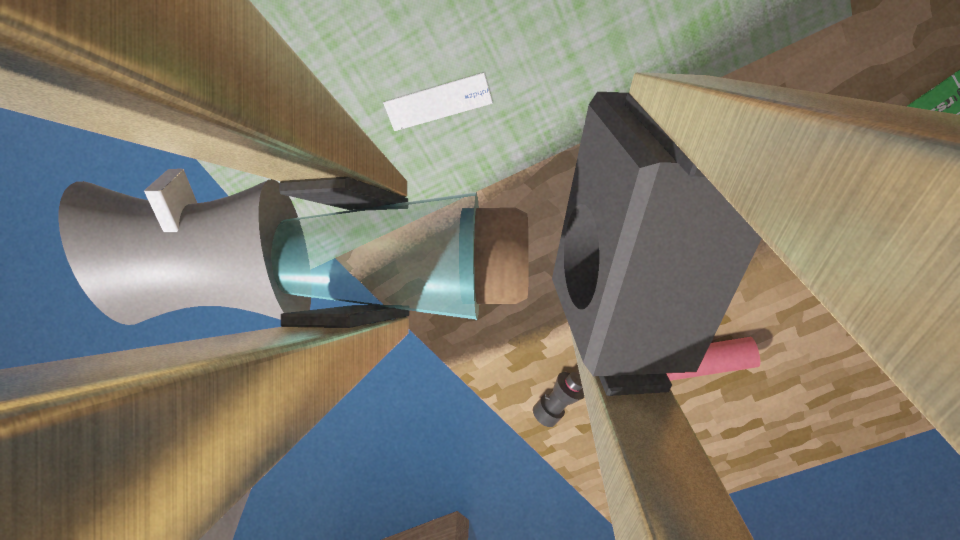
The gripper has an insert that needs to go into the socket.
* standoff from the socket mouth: 10.3 mm
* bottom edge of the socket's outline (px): [579, 309]
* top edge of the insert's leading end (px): [526, 213]
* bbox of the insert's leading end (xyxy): [525, 213, 528, 298]

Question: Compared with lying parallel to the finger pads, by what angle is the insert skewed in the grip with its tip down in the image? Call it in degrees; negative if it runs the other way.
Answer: 0
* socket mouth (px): [579, 257]

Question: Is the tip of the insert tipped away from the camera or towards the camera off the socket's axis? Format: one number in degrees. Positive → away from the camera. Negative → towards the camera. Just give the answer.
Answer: -11
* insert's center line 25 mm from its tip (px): [411, 256]
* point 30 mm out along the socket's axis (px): [436, 257]

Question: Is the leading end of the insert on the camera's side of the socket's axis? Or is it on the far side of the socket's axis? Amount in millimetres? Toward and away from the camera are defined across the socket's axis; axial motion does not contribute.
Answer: 4.2 mm to the far side

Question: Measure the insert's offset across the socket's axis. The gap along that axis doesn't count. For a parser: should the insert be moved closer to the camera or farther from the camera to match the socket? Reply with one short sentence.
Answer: It should be moved closer to the camera.
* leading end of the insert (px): [526, 255]
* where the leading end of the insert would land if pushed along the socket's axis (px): [573, 255]

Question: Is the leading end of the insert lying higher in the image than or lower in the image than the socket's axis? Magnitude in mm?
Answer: 0.3 mm higher

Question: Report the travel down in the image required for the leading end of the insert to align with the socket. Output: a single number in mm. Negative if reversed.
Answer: +0.3
